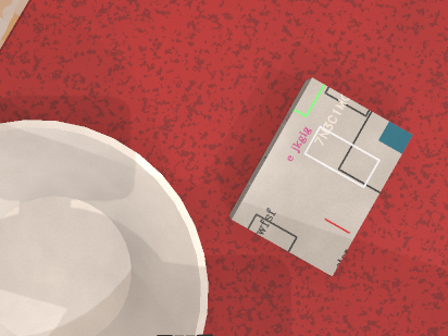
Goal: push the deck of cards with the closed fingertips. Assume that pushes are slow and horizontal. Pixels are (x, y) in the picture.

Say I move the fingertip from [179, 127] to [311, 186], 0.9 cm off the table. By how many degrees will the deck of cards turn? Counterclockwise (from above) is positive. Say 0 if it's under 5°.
26
